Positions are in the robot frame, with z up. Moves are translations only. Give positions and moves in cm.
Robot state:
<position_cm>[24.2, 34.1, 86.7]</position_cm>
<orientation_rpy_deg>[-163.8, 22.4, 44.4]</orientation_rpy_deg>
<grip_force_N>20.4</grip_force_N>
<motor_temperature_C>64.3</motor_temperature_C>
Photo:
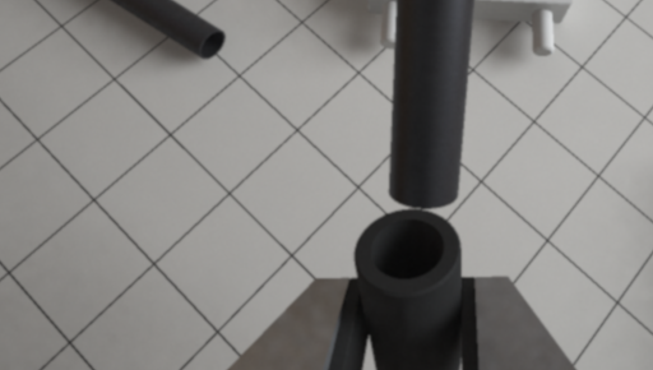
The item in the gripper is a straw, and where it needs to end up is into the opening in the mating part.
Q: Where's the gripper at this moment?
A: [24.2, 34.1, 86.7]
